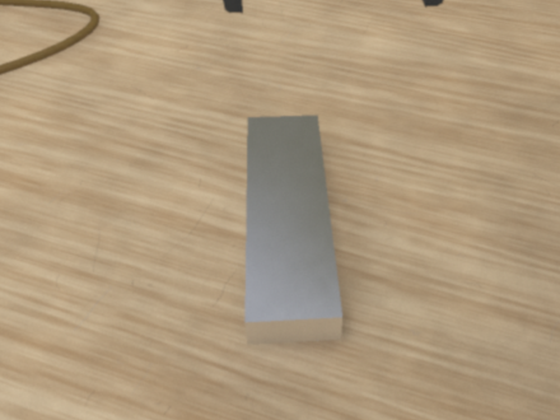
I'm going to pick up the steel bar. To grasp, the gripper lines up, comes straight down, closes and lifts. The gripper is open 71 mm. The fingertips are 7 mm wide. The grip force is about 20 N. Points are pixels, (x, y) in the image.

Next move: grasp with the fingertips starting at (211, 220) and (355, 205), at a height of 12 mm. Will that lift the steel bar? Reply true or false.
true
